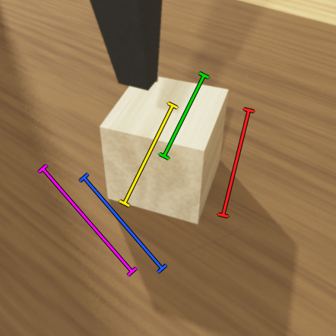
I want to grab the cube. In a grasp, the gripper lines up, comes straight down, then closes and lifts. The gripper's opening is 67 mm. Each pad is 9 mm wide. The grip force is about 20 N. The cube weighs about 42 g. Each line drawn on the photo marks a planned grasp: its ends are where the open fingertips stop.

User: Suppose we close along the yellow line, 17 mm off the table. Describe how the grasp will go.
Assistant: It's held firmly, and lifts cleanly.
